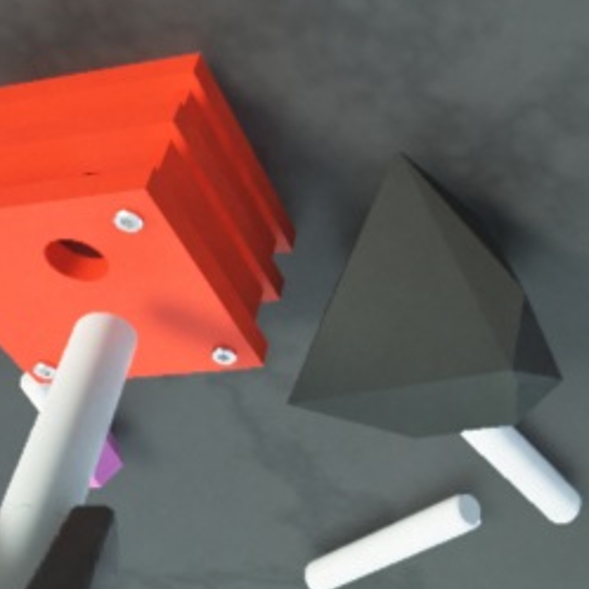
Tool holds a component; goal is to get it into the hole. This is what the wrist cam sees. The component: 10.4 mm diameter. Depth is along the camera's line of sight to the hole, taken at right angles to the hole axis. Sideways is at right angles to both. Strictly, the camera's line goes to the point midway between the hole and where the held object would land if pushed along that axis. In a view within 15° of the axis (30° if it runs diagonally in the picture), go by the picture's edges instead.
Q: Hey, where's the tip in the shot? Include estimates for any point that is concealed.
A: [107, 332]

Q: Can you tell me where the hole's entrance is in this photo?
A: [76, 260]

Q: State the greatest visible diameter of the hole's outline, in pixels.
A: 68

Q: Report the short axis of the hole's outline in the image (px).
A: 38

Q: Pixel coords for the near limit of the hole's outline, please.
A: [83, 242]

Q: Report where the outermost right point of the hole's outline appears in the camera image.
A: [108, 272]

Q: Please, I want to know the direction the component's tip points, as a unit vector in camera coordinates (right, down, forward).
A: [0.00, -0.60, 0.80]

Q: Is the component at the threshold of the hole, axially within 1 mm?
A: no

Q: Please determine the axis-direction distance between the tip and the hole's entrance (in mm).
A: 9

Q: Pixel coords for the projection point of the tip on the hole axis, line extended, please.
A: [58, 301]

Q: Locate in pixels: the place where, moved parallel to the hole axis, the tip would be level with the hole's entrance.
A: [123, 292]

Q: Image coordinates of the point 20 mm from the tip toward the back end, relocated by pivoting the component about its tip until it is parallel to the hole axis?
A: [66, 436]

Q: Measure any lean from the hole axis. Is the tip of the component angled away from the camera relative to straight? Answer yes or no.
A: yes

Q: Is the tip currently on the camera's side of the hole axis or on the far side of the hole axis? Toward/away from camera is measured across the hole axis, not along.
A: far side

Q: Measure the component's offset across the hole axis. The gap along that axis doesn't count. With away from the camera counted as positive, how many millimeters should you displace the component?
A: -4 mm
